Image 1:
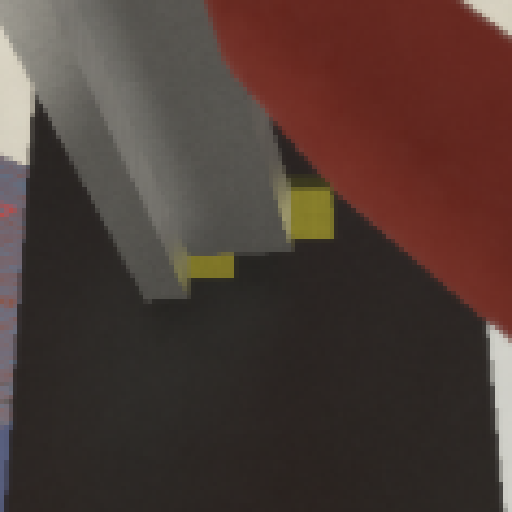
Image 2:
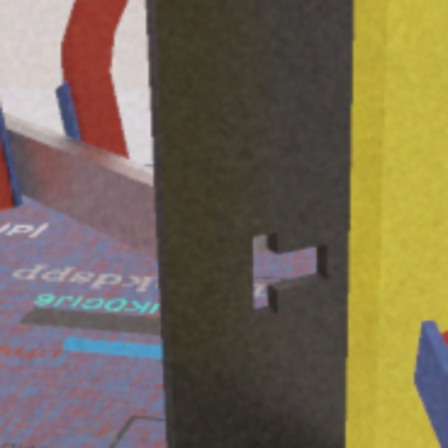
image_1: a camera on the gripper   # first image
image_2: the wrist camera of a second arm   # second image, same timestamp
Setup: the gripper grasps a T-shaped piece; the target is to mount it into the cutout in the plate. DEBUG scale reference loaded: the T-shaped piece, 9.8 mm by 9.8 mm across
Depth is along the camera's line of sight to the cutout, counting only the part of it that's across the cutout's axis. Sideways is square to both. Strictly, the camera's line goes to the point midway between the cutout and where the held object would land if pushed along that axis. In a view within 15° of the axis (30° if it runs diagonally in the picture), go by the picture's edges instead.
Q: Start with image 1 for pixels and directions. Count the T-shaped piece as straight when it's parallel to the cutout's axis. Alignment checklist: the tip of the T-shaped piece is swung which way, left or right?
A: right
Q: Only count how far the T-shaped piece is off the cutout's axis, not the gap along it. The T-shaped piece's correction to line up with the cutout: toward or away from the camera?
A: Away
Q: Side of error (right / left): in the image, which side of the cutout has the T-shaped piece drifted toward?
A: Left
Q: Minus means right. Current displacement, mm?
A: 2.7 mm
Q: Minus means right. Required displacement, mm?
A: -2.7 mm
